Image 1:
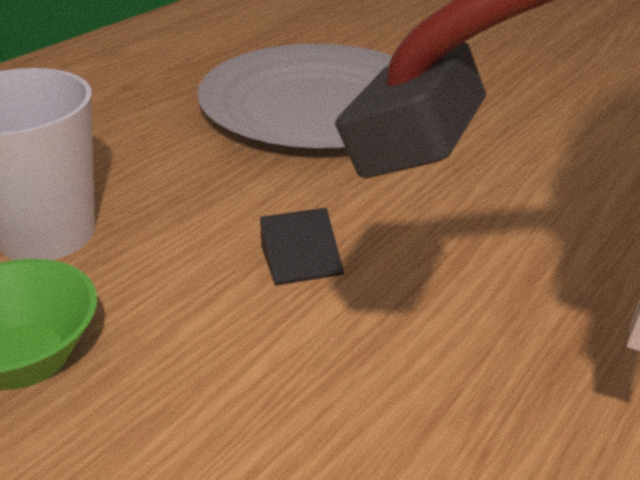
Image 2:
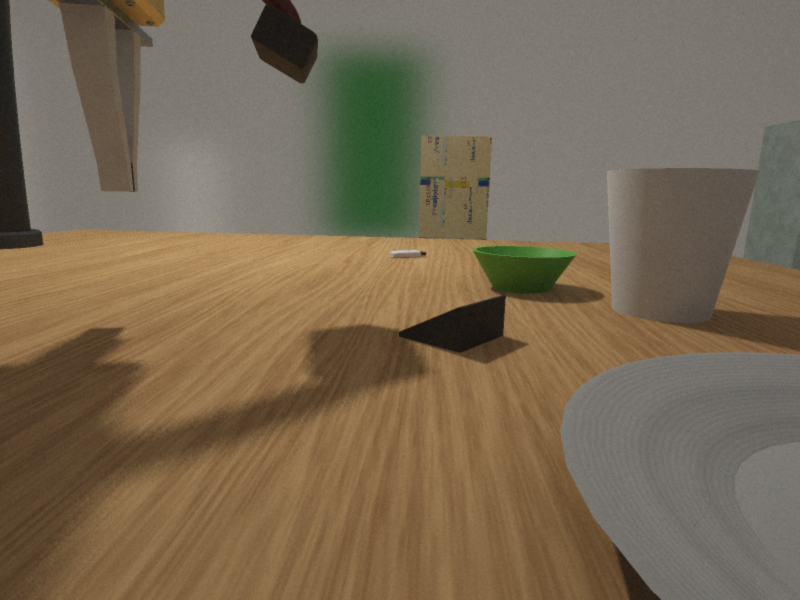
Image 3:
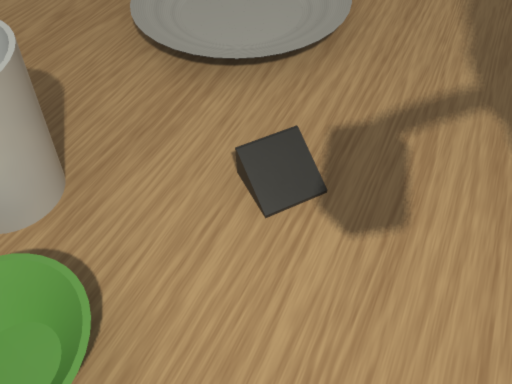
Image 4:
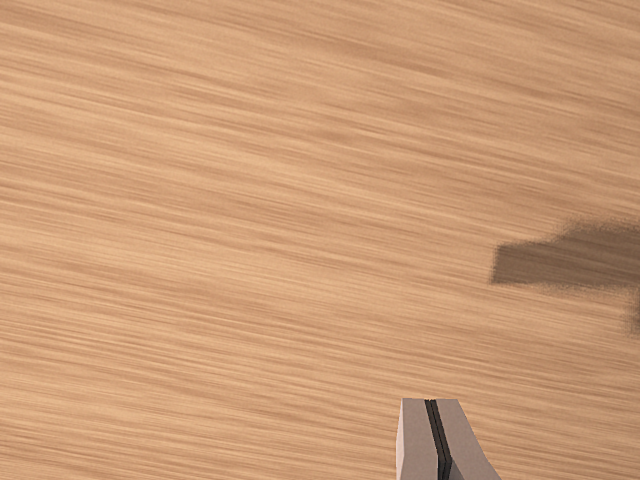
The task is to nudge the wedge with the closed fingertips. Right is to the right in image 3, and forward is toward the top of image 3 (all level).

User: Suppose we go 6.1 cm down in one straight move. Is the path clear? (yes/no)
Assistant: yes
